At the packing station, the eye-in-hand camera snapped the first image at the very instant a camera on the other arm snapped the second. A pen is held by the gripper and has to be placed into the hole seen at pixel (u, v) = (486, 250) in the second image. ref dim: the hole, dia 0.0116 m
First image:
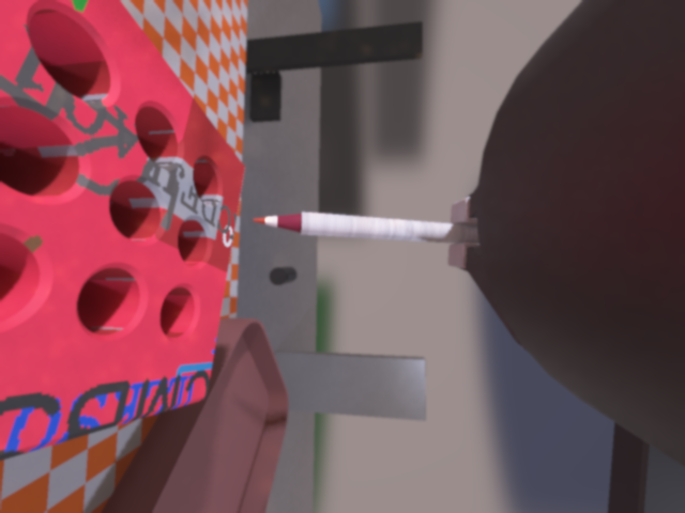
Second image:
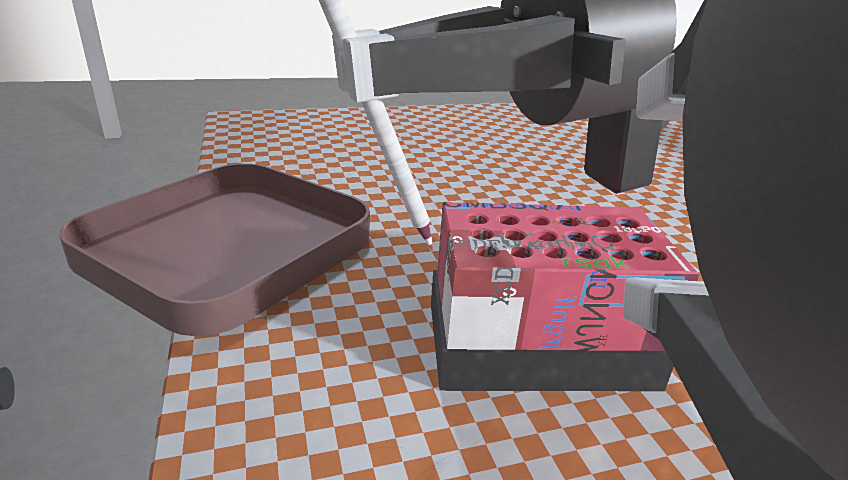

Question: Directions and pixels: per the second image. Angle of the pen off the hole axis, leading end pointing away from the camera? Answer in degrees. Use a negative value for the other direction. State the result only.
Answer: +8
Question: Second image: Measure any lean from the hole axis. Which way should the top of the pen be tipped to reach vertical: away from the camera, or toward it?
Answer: away
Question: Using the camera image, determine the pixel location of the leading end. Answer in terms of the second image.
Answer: (432, 249)
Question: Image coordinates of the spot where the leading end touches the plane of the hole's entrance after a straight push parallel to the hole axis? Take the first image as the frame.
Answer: (252, 220)
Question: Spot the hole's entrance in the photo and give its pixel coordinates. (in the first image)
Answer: (209, 181)
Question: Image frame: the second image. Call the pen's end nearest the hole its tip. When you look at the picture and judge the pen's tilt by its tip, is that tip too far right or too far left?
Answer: The tip is too far right.
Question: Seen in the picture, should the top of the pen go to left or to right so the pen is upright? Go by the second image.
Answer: right
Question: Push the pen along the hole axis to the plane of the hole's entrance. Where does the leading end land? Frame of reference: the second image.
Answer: (432, 250)
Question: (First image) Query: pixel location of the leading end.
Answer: (253, 220)
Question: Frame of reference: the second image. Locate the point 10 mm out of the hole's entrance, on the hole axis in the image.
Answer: (488, 232)
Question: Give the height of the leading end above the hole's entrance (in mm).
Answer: 0.3 mm
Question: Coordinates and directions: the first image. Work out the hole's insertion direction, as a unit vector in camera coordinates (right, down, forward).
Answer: [-0.99, 0.00, 0.13]
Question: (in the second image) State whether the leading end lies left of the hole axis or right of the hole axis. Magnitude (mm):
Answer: Left, 26.5 mm
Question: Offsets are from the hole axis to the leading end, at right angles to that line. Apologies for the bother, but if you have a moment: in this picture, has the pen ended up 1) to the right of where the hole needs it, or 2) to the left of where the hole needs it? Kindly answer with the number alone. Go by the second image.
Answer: 2
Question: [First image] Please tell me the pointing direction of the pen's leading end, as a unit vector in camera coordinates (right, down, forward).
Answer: [-0.97, -0.04, -0.26]
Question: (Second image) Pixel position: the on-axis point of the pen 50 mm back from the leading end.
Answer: (397, 163)
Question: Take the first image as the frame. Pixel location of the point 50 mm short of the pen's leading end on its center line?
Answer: (383, 228)
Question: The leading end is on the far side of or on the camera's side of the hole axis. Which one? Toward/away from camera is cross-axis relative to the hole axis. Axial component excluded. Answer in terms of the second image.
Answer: Camera's side
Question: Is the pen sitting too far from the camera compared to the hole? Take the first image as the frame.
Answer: Yes
